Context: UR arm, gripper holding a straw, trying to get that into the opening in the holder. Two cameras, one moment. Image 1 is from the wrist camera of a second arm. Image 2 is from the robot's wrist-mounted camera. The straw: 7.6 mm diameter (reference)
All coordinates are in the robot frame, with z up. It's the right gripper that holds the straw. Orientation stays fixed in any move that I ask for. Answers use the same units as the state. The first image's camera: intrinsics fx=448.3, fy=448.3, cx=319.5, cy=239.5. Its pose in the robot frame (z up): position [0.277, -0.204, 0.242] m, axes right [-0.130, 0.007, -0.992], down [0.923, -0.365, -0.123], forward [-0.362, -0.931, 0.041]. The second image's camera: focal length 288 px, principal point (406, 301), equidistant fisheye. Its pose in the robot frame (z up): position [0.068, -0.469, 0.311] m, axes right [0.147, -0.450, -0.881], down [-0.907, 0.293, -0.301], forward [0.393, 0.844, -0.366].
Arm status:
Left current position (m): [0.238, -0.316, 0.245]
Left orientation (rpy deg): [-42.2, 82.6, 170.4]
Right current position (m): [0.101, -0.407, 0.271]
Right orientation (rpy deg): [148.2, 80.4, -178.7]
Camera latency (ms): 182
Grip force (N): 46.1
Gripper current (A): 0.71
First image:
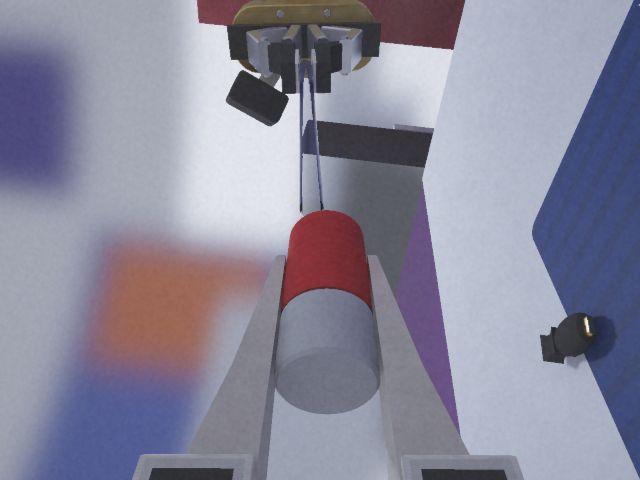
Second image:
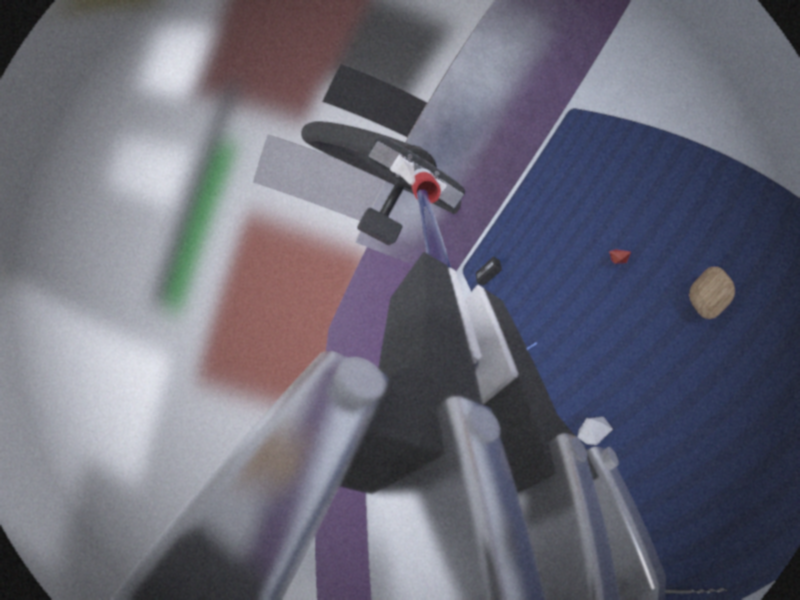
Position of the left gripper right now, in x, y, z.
[0.238, -0.316, 0.245]

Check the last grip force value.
46.1 N
